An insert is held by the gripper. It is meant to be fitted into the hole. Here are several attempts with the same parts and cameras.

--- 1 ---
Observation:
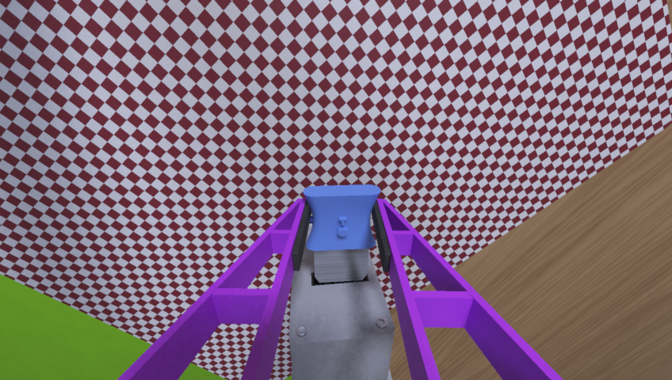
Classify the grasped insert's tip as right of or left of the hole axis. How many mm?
0 mm

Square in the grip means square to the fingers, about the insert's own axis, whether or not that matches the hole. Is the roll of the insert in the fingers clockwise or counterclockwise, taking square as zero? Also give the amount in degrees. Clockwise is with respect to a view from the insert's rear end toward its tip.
Counterclockwise, 6°

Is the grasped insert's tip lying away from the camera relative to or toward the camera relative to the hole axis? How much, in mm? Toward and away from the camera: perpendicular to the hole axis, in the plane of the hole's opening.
Toward, 3 mm

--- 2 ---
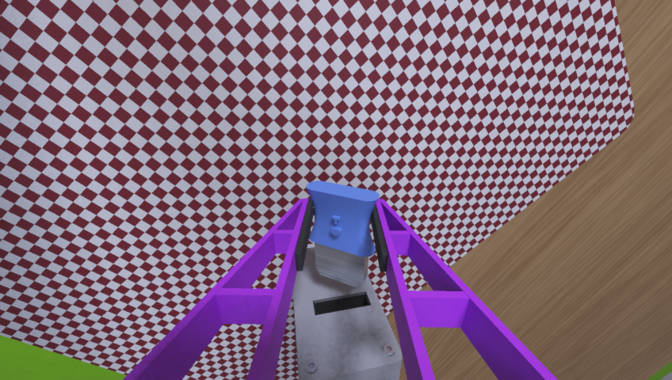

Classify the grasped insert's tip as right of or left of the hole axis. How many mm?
0 mm

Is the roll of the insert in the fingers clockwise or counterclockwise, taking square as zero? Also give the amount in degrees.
Clockwise, 25°

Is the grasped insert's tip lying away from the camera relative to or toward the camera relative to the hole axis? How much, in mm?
Away, 2 mm

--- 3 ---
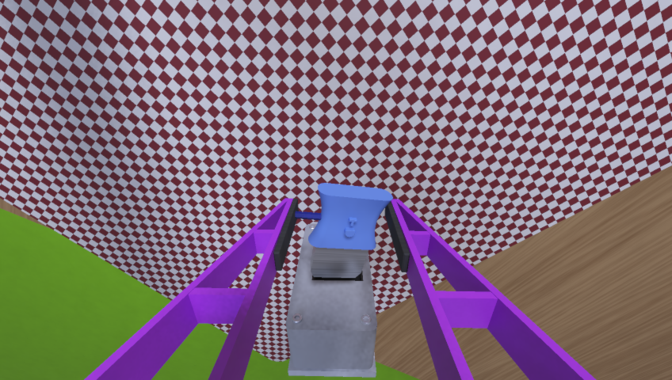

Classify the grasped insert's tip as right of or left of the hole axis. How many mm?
Left, 2 mm

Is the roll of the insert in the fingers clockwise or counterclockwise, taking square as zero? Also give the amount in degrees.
Counterclockwise, 10°

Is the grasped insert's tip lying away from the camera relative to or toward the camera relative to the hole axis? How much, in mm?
Toward, 14 mm

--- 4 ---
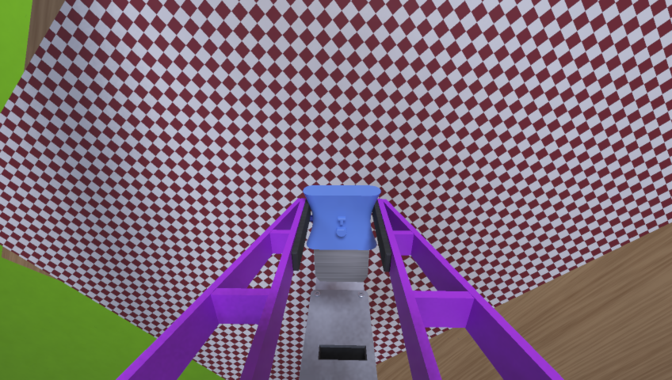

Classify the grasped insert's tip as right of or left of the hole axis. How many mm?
Left, 1 mm

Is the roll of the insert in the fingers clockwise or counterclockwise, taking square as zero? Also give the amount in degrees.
0°

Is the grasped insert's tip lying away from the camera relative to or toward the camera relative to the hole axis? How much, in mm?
Toward, 2 mm

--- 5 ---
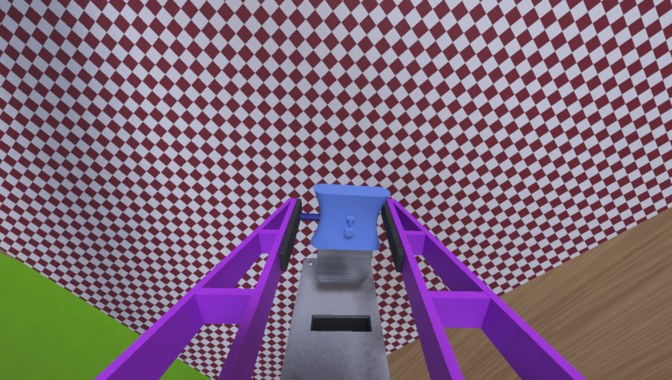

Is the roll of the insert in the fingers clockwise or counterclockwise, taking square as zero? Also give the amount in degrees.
Counterclockwise, 5°

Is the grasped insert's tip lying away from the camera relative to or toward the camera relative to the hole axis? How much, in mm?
Away, 11 mm

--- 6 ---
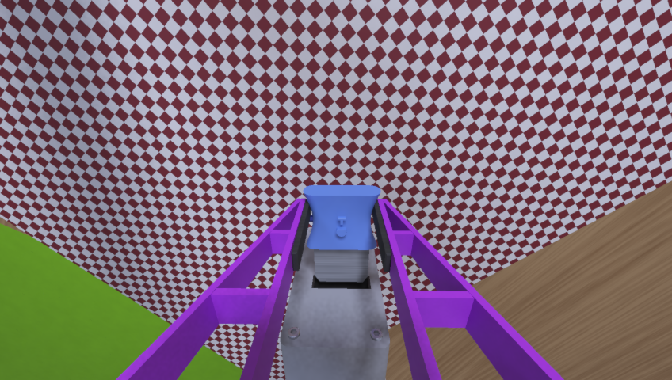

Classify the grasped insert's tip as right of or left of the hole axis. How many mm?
0 mm

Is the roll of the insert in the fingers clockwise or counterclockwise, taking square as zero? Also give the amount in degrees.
0°

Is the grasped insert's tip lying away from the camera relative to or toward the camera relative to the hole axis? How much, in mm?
0 mm
